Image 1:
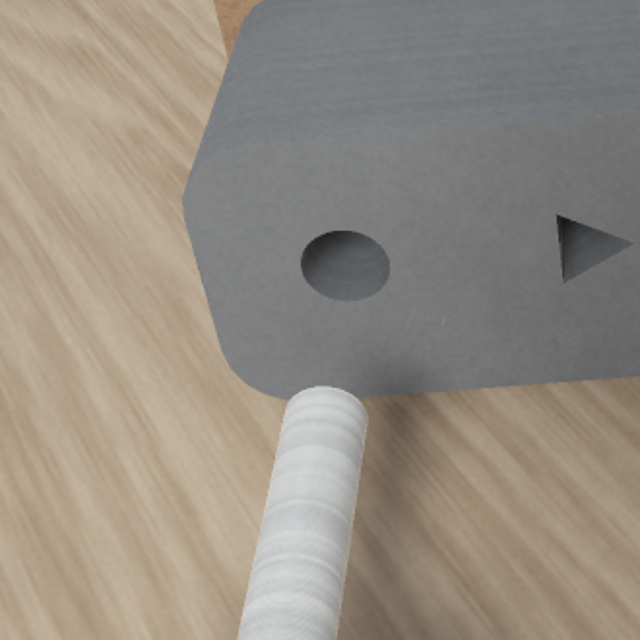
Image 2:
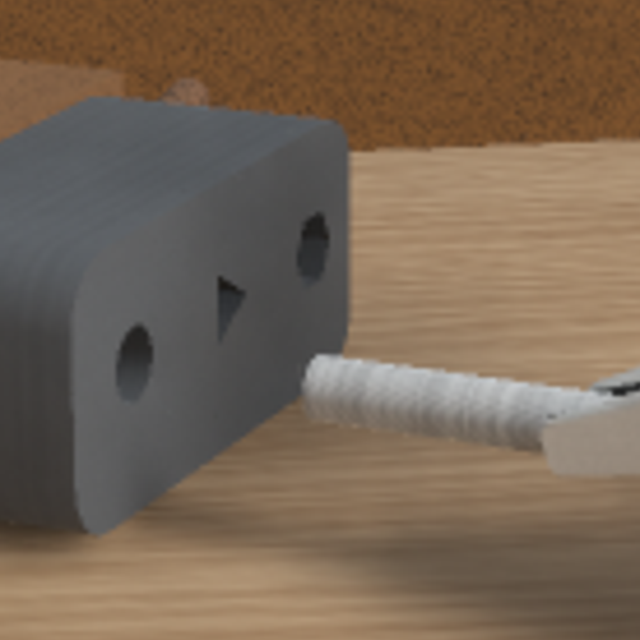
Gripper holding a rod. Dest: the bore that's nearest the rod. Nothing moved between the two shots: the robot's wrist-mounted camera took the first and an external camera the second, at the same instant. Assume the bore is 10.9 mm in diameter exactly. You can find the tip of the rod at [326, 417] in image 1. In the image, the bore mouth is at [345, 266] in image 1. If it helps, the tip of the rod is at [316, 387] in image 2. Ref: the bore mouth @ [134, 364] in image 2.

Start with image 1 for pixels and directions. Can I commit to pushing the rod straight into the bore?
Yes. It's lined up and straight, so guide it straight in.
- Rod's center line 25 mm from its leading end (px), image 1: [293, 604]
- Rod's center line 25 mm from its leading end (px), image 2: [493, 412]
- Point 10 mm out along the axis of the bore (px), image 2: [201, 373]
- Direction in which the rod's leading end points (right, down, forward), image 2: [-0.89, -0.14, 0.44]
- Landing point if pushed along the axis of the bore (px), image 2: [136, 362]
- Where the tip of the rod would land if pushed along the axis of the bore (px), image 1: [351, 265]
